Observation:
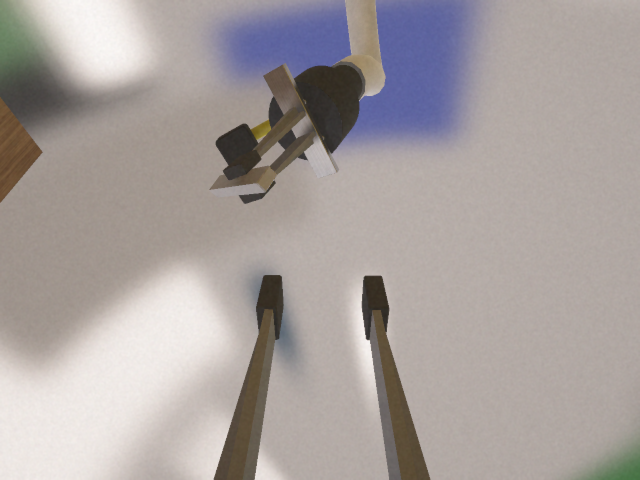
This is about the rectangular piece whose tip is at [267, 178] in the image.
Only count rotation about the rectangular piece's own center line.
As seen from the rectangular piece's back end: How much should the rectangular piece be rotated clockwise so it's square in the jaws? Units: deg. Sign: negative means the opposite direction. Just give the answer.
-15
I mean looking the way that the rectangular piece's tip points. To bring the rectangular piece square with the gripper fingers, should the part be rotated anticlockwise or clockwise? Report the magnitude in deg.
anticlockwise, 15 degrees
